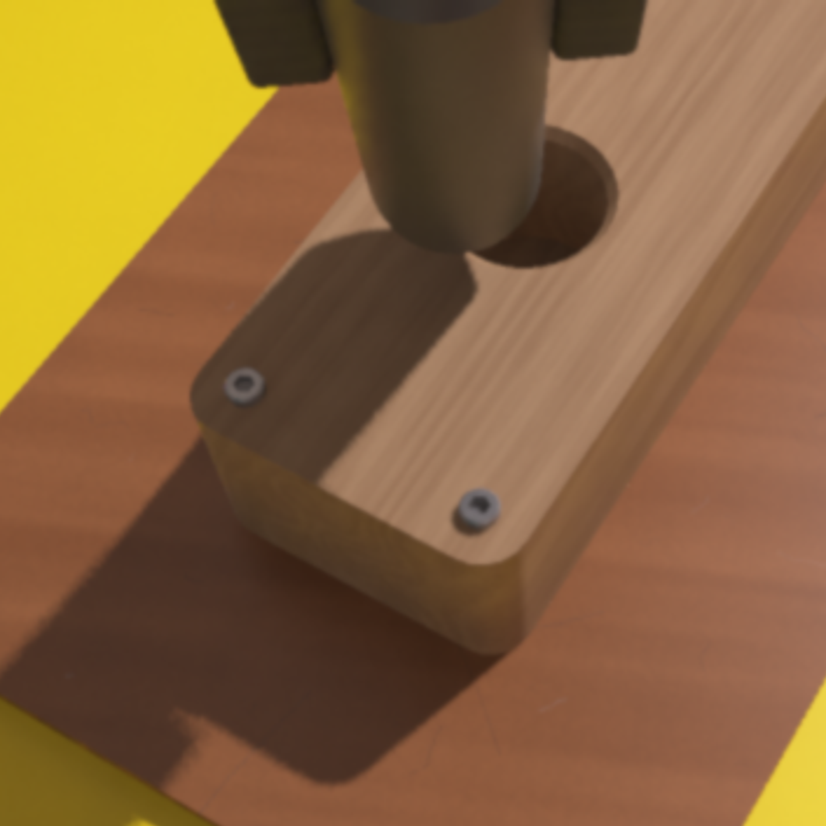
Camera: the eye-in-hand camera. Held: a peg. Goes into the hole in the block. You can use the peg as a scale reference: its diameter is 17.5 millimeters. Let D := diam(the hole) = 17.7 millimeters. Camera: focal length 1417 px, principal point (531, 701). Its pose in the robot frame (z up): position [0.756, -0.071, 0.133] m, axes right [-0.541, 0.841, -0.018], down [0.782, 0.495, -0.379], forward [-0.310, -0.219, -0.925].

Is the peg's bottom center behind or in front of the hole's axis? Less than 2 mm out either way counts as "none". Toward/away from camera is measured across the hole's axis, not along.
in front
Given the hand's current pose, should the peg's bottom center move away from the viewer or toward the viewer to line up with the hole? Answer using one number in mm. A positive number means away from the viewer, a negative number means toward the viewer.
3
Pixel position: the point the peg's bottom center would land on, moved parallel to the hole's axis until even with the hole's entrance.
(458, 223)
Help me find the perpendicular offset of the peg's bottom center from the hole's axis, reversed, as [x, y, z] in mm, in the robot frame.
[-6.9, 3.9, 0.0]
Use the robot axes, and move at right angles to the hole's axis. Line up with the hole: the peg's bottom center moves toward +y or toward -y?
+y
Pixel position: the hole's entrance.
(525, 194)
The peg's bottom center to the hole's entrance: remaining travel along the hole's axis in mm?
7 mm
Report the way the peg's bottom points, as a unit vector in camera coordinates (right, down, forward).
[-0.02, -0.02, 1.00]
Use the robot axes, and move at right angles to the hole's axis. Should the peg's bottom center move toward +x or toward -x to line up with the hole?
-x
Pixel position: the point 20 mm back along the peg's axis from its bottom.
(446, 91)
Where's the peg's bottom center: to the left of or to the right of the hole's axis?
left
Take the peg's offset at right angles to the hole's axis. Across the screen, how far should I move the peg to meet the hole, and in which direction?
7 mm to the right
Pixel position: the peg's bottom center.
(454, 172)
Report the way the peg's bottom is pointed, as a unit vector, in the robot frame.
[-0.32, -0.25, -0.92]
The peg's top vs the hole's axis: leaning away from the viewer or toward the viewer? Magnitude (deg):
24° toward
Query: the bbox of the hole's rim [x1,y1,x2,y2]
[442, 131, 607, 261]
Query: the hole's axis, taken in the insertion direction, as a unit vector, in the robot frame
[0.00, 0.00, -1.00]
